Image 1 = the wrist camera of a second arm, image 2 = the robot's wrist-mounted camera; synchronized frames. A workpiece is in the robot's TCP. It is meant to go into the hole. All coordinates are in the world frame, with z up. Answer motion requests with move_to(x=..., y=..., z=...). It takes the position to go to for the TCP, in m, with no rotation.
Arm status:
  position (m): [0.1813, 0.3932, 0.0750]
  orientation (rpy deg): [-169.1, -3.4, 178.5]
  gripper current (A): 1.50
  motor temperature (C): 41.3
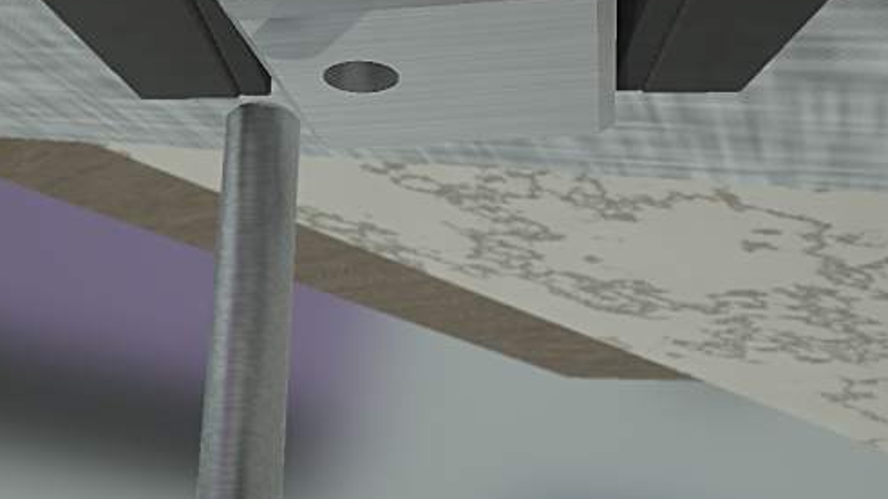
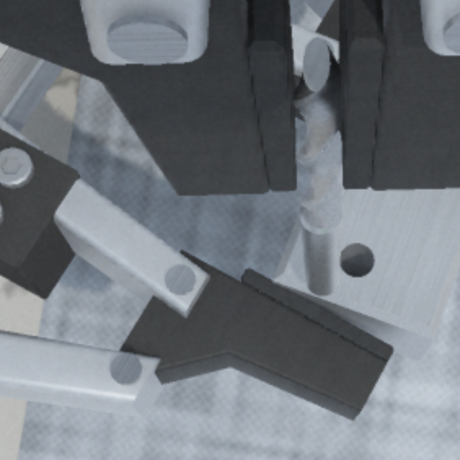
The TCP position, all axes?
[0.1813, 0.3932, 0.0750]
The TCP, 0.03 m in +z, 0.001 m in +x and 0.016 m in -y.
move_to(x=0.1823, y=0.3772, z=0.1050)
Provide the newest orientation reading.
[-169.1, -3.4, 178.5]
